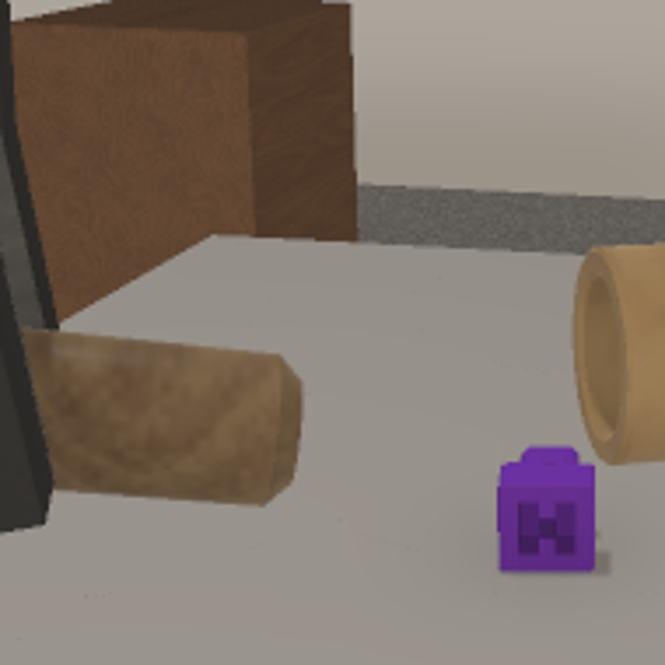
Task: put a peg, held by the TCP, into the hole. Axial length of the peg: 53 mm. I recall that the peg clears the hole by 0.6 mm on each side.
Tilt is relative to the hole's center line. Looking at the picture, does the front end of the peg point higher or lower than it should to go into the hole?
lower
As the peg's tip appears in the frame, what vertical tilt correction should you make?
Tip tilted up
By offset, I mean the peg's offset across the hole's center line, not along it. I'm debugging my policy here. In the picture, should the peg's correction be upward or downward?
Upward
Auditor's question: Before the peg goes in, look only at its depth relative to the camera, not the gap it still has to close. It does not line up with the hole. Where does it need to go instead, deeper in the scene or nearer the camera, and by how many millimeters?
Nearer the camera, 2.7 mm
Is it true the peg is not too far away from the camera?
No
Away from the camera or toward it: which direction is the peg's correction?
Toward the camera.
